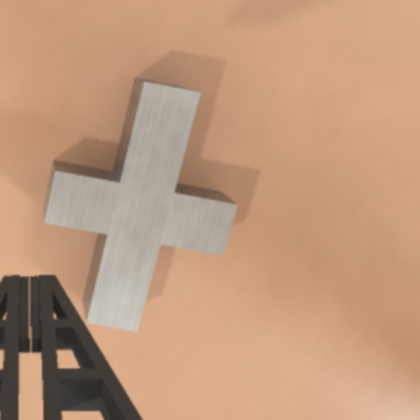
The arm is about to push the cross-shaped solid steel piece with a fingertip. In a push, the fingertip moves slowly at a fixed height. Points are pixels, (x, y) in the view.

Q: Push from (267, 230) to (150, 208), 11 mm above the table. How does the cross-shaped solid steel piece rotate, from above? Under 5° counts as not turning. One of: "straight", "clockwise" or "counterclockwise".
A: straight
